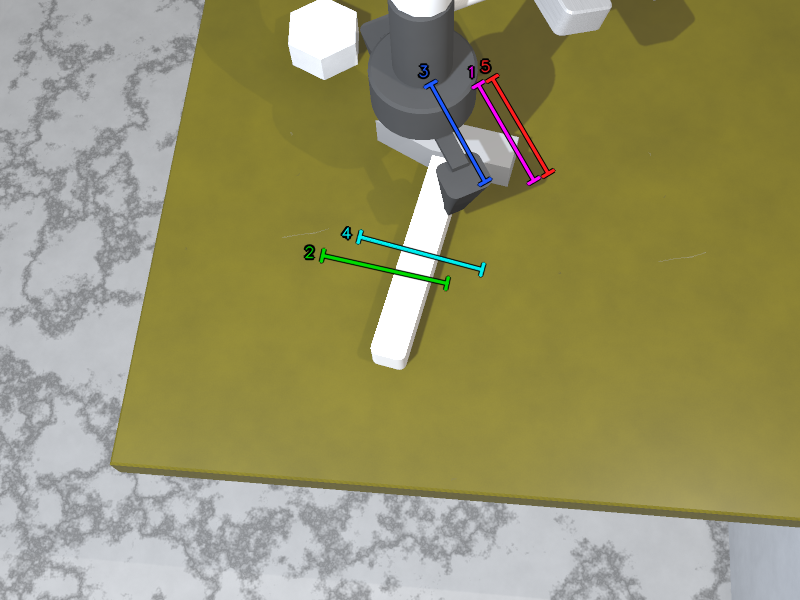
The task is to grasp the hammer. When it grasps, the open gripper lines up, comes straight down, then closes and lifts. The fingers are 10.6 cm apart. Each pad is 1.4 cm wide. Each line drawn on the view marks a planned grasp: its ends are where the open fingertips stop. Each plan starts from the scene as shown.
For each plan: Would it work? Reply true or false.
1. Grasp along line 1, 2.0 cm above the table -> false
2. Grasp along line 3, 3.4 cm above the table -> false
